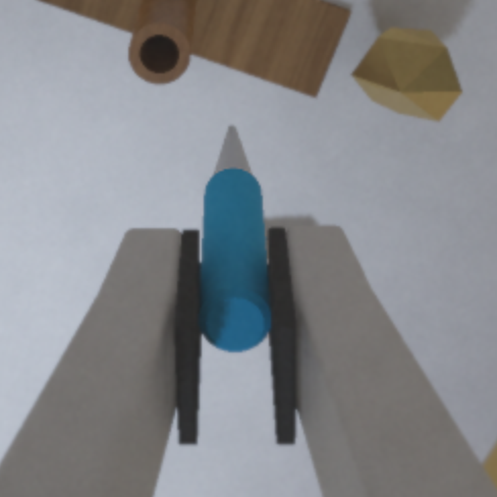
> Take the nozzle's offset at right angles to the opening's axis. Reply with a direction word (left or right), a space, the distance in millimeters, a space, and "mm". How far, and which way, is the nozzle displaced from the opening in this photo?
right 16.4 mm
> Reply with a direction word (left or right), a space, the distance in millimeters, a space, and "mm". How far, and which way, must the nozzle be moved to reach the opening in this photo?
left 16.4 mm
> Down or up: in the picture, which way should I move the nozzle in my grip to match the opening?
up
